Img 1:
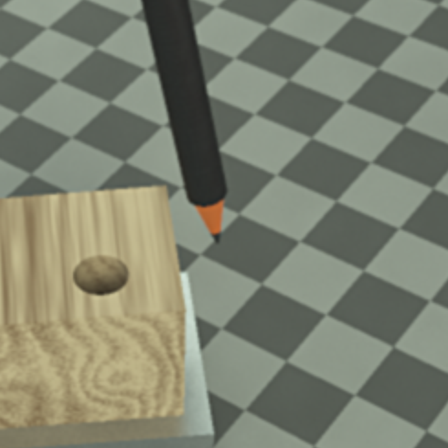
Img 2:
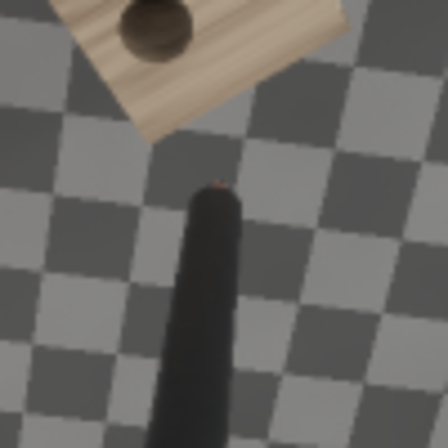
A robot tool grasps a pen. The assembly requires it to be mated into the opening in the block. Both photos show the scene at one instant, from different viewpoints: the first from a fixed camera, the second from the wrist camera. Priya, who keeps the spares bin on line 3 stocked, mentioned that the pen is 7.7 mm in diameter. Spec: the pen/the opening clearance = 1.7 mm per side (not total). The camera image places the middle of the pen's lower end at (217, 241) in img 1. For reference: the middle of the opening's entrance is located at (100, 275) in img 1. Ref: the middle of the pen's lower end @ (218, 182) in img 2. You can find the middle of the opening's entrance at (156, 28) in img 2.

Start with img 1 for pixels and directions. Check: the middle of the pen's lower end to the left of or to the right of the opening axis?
Right
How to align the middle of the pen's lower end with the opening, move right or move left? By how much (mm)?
Left, 22.8 mm
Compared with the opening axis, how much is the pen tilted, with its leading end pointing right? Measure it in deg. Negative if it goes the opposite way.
10
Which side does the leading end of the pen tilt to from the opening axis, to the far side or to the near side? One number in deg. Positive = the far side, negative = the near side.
1
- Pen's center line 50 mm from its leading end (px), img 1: (172, 36)
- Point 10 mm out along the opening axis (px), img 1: (99, 238)
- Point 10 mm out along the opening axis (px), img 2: (157, 52)
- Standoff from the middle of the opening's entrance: 9.9 mm
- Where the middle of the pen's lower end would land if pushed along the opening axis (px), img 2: (215, 154)
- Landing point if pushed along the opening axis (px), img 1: (216, 278)
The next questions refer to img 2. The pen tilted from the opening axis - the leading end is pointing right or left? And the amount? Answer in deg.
Right, 5 degrees
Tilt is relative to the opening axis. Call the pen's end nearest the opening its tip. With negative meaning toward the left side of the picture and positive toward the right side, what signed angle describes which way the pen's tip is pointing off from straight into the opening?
+5°
